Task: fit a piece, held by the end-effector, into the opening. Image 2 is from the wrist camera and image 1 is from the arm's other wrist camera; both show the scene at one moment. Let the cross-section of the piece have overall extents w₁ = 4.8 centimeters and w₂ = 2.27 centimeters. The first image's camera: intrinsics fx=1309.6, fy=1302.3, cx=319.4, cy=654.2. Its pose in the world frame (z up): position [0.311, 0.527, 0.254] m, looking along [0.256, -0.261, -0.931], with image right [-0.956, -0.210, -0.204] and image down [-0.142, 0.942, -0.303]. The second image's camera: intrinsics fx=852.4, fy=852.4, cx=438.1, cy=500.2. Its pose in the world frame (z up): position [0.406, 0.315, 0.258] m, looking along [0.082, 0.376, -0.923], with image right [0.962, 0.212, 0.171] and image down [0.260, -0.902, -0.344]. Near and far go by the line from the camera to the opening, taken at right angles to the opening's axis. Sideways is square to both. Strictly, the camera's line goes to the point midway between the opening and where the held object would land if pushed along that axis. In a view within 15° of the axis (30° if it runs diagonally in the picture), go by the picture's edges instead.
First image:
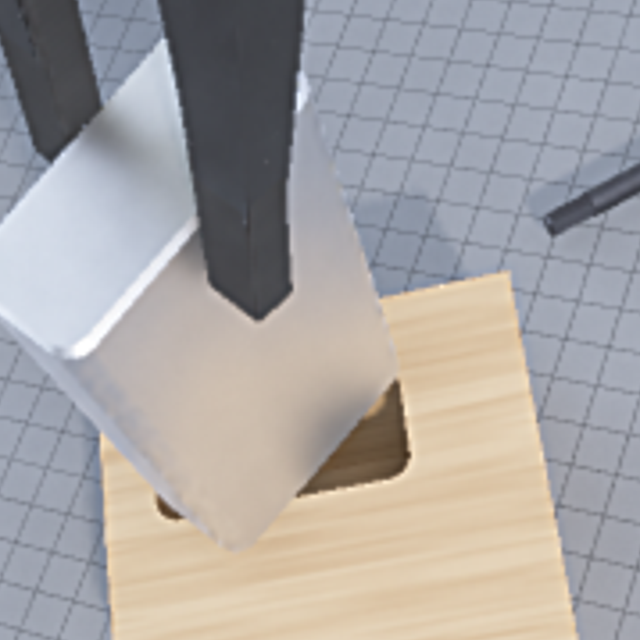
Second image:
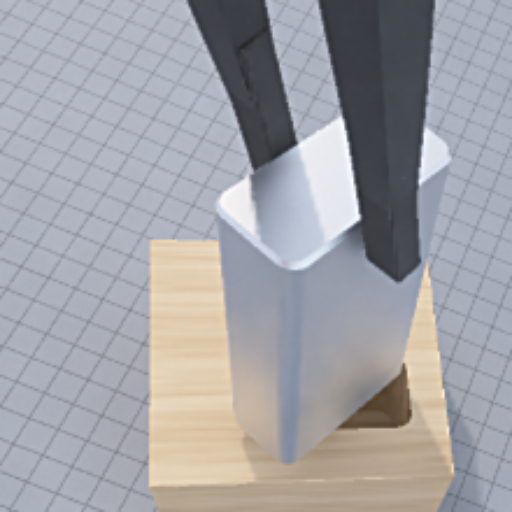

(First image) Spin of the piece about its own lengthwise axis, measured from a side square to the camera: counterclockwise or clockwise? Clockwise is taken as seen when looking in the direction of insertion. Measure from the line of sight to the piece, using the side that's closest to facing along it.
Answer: counterclockwise
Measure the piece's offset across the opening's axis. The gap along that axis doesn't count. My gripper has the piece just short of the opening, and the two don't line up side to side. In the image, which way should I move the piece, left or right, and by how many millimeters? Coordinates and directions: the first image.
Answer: Left, 1.8 mm
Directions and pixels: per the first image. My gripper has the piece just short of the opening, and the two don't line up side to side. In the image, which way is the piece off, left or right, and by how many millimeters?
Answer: Right, 1.8 mm
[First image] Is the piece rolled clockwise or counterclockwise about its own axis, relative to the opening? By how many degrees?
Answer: counterclockwise, 42°
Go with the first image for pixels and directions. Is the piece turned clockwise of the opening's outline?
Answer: No.
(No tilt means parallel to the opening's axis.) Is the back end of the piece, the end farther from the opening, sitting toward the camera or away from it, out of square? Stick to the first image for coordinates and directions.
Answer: Toward the camera
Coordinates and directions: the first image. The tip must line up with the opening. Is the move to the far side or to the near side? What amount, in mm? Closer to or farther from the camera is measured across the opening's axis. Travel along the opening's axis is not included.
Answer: near side, 0.9 mm
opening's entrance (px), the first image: (277, 444)
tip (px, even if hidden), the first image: (280, 429)
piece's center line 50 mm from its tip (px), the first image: (202, 297)
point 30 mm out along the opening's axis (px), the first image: (234, 362)
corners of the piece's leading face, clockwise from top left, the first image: (319, 307), (402, 365), (240, 556), (160, 491)
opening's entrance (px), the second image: (324, 392)
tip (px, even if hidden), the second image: (320, 392)
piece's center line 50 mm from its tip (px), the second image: (330, 276)
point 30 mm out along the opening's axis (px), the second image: (330, 337)
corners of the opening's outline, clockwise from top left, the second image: (235, 357), (405, 355), (413, 427), (238, 432)
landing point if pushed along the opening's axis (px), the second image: (320, 396)
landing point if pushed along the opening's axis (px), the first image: (283, 436)
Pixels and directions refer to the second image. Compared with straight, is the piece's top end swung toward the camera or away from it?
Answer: The top end is swung away from the camera.
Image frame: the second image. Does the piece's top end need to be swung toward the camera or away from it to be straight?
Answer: The top end needs to be swung toward the camera.
